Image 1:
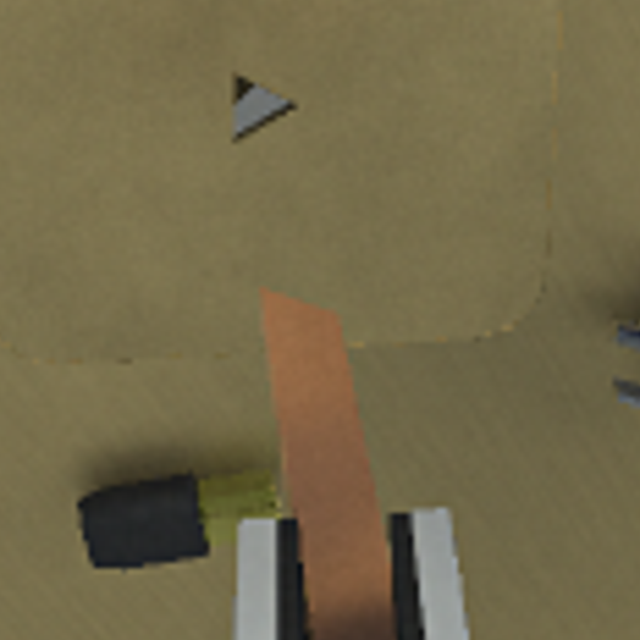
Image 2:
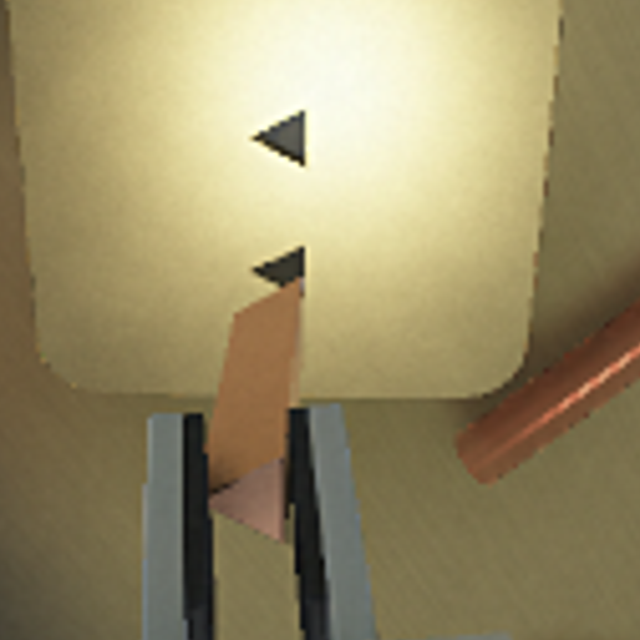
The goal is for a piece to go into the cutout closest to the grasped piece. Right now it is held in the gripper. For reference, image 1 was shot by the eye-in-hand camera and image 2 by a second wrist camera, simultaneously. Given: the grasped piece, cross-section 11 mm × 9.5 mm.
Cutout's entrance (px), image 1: (255, 108)
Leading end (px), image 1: (287, 317)
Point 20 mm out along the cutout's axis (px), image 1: (263, 157)
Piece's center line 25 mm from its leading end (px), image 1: (312, 461)
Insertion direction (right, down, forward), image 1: [-0.11, -0.44, 0.89]
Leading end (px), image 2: (279, 312)
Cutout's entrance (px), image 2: (287, 138)
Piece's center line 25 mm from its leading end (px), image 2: (269, 385)
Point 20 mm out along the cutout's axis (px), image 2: (285, 190)
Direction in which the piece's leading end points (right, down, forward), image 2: [0.07, -0.26, 0.96]
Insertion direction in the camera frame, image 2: [0.04, -0.45, 0.89]
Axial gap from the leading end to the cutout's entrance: 63 mm
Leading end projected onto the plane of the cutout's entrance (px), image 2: (286, 121)
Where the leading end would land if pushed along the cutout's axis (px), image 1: (256, 126)

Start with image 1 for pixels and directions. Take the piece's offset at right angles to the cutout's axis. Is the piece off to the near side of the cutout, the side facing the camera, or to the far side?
far

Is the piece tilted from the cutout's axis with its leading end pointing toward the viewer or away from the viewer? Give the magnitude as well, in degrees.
12° toward

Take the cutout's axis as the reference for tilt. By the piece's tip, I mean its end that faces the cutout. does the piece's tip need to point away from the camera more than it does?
yes

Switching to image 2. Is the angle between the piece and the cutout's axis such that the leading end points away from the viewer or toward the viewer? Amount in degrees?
12° away

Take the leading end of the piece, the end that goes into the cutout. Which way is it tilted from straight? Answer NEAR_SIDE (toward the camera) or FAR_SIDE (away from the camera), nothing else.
FAR_SIDE
